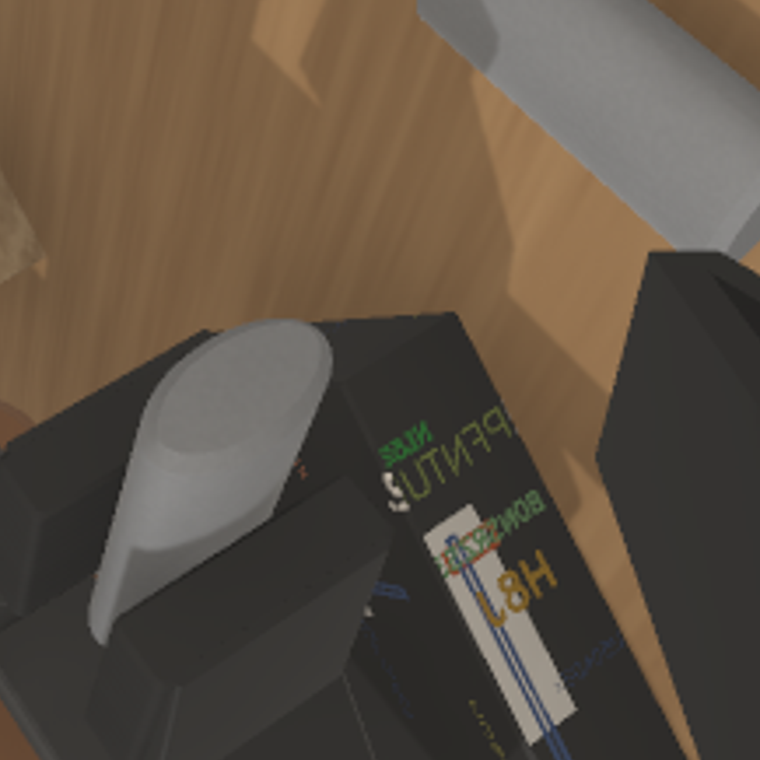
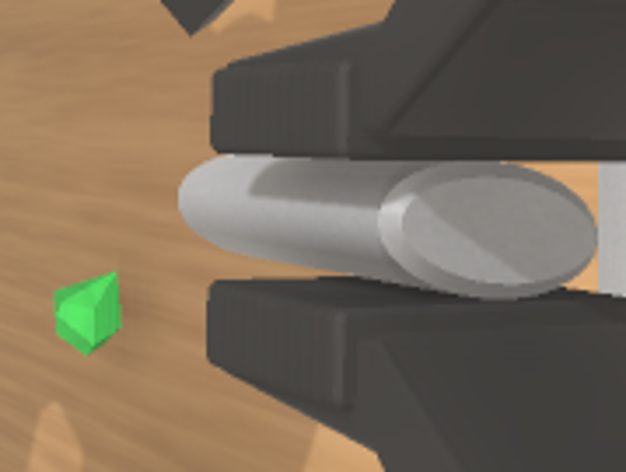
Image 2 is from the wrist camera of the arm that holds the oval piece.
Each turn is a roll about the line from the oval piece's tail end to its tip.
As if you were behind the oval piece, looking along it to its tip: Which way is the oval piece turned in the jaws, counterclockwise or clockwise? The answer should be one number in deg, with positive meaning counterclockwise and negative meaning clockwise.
-5

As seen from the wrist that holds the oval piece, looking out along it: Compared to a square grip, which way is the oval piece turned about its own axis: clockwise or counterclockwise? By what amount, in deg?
clockwise, 5 deg

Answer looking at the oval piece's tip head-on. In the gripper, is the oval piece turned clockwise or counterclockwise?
counterclockwise

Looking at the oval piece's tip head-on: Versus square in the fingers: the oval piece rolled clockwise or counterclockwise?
counterclockwise
